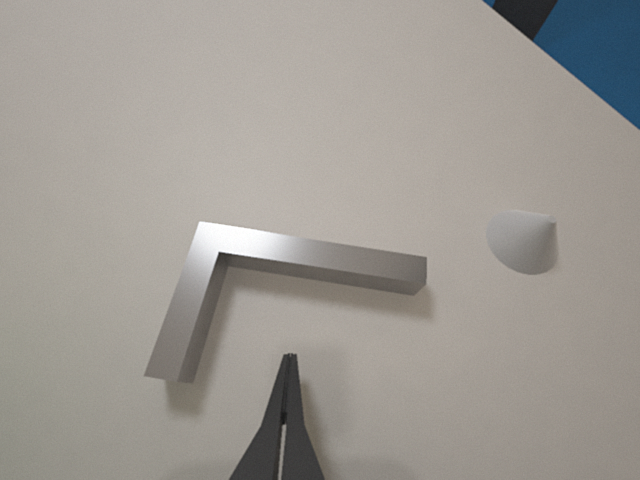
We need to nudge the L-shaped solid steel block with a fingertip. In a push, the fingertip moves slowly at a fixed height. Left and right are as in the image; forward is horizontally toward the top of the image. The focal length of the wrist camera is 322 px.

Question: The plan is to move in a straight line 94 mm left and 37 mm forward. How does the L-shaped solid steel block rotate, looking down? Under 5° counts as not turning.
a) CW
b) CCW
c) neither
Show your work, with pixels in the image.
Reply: The push goes from (290, 358) to (119, 285).
In the image, it goes mostly left.
The center of mass is at (271, 277).
The push's line passes below the center of mass.
Pushing left, below the center of mass, turns it clockwise.
Answer: a
